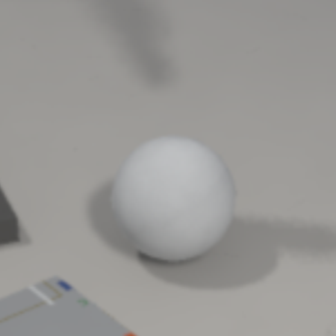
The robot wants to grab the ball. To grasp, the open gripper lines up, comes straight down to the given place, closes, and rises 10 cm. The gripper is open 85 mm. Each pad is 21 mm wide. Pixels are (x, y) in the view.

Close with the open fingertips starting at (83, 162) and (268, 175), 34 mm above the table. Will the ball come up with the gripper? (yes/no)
yes
